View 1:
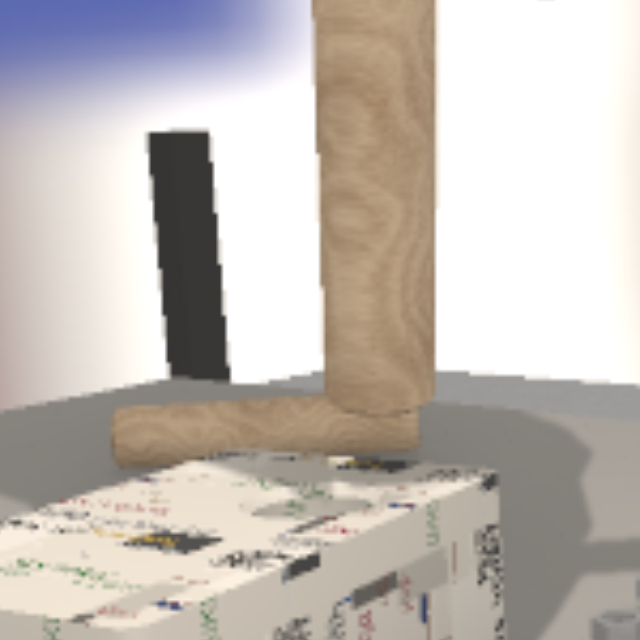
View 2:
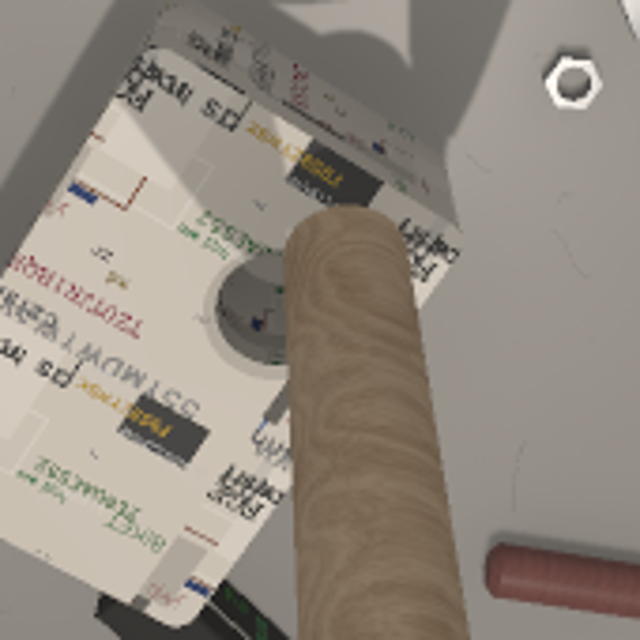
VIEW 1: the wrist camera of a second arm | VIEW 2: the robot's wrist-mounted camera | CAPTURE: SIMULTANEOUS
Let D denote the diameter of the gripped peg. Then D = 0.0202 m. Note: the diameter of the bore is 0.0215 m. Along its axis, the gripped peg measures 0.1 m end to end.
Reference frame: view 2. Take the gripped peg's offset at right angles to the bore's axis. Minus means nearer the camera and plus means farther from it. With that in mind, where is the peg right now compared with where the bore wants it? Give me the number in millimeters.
-18.2 mm
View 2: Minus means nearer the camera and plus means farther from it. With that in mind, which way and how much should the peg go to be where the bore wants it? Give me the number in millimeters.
+18.2 mm
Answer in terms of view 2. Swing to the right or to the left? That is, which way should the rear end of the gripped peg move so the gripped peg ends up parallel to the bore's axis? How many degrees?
4° left
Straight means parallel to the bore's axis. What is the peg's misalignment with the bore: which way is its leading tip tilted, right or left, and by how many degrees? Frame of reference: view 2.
Left, 4 degrees
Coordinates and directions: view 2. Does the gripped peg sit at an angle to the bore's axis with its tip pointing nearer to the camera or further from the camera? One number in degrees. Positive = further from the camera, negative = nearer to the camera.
-13
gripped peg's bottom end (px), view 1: [380, 397]
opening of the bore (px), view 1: [312, 500]
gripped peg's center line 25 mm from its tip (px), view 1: [378, 265]
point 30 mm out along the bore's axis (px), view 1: [299, 326]
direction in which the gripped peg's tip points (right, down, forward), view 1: [0.00, 0.91, 0.41]
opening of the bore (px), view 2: [275, 315]
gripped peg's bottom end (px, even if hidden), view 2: [345, 252]
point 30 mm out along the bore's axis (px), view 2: [267, 394]
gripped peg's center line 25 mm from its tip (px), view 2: [354, 349]
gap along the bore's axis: 14.2 mm
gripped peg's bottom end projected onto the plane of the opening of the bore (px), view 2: [344, 221]
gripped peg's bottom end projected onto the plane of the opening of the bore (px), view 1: [385, 473]
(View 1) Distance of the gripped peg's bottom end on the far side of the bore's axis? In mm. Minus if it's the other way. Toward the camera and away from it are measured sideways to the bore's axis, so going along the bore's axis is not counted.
+16.8
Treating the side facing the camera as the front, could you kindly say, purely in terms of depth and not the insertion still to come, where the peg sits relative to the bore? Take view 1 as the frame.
Behind it
